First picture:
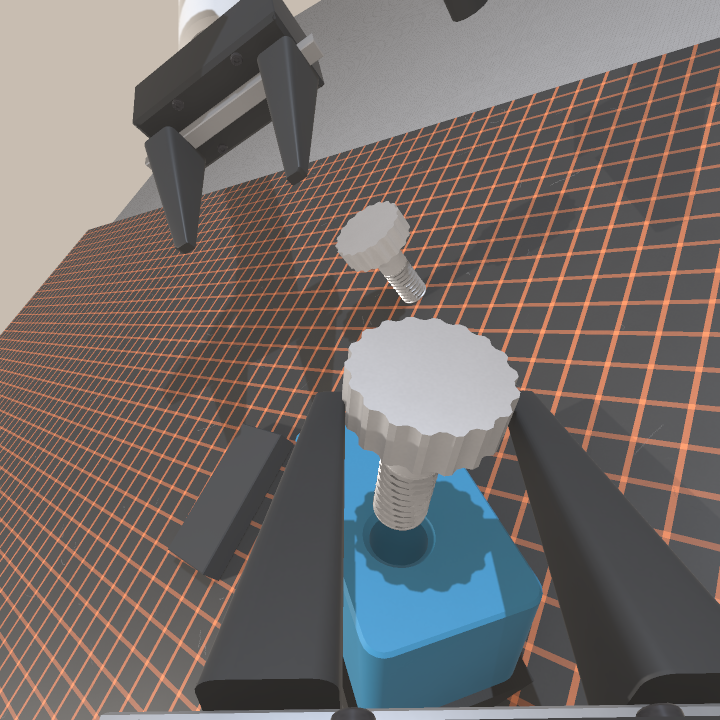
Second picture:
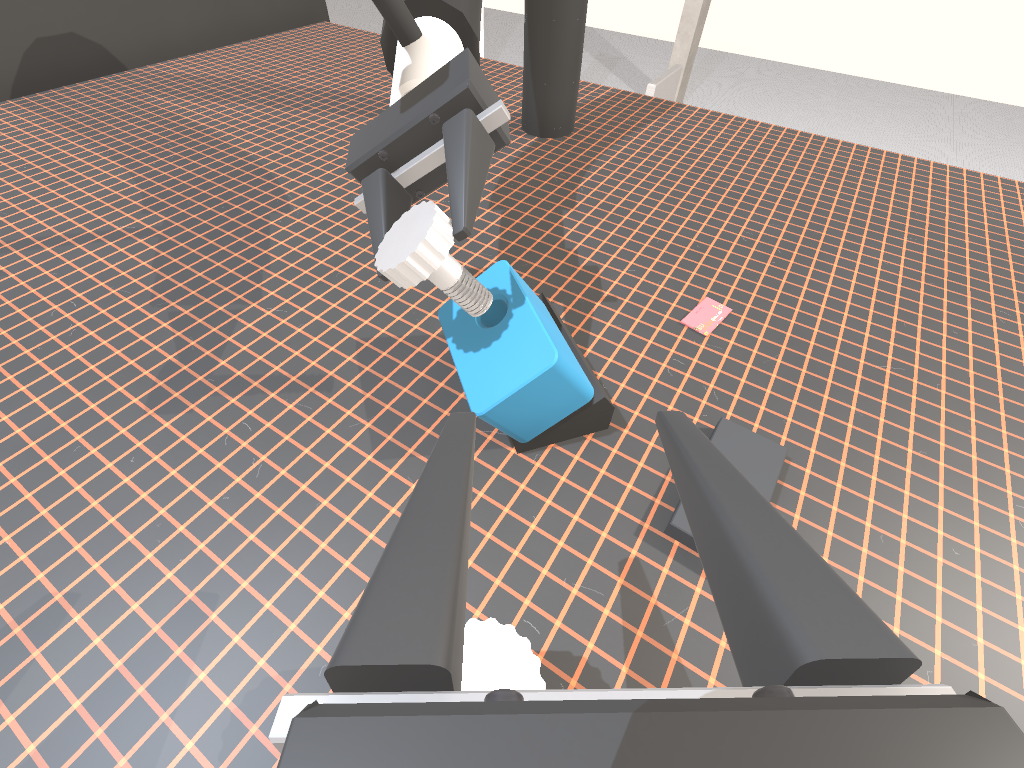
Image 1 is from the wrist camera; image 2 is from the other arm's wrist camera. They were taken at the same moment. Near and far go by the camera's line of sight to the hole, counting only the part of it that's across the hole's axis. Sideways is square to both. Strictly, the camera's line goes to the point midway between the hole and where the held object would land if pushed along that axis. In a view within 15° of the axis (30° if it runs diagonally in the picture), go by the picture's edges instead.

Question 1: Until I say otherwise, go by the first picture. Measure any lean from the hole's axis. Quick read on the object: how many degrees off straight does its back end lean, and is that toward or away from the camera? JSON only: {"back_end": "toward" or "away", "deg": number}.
{"back_end": "toward", "deg": 5}

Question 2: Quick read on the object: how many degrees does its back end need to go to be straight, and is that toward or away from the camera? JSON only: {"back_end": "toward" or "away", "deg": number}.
{"back_end": "away", "deg": 5}

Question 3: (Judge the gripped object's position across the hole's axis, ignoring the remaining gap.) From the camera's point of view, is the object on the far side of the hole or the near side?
The far side

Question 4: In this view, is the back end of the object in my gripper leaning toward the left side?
No

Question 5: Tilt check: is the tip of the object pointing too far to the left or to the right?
left
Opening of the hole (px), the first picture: [398, 534]
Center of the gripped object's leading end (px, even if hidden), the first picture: [399, 506]
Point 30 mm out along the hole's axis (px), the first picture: [404, 464]
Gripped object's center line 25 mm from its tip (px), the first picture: [412, 451]
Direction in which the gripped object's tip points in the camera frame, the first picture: [-0.08, 0.75, 0.66]
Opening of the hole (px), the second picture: [491, 311]
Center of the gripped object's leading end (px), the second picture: [481, 304]
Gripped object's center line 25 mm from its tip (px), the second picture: [448, 275]
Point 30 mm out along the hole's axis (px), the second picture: [457, 278]
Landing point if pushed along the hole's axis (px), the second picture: [491, 314]
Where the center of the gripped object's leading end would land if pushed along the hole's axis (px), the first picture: [397, 528]
